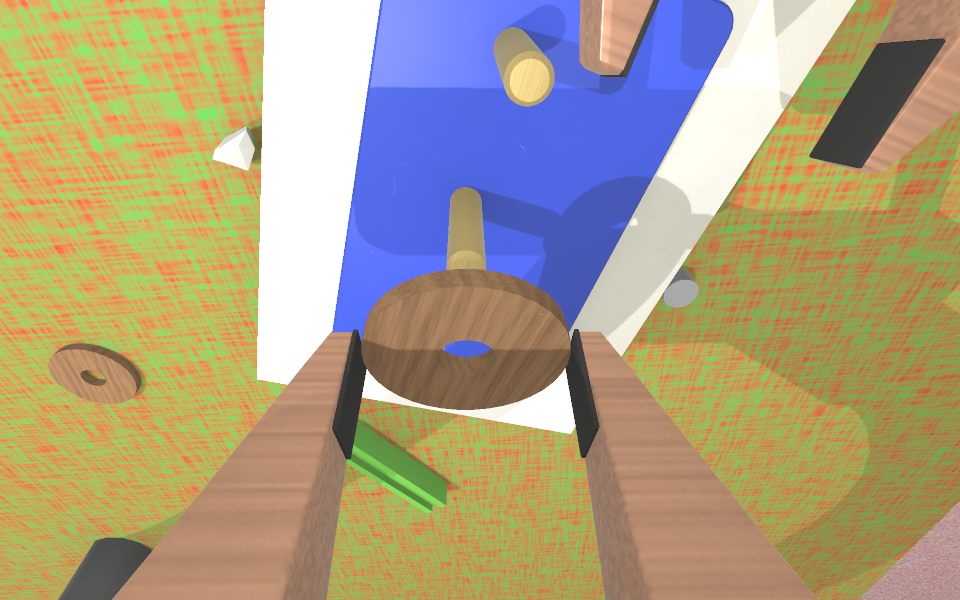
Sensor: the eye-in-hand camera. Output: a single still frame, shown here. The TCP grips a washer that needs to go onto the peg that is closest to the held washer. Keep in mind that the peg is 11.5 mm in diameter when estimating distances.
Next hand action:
Tilt the washer's tail end 11° toward the camera, pivoting on its leading end. Move the washer 5.0 mm away from the camera. Then slide it straight on.
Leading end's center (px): (466, 340)
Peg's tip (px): (466, 269)
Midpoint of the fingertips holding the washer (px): (466, 347)
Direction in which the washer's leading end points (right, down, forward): [-0.01, -0.73, 0.68]
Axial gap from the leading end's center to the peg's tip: 35.5 mm
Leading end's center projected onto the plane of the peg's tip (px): (465, 254)
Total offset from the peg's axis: 5.0 mm
